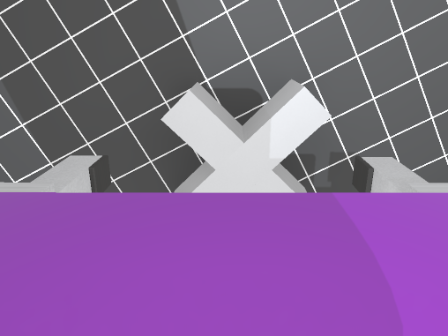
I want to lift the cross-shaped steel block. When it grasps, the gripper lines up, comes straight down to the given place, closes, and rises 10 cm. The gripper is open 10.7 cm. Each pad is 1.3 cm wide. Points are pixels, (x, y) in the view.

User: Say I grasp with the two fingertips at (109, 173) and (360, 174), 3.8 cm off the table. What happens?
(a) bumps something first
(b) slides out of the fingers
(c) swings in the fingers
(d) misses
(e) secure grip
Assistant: d
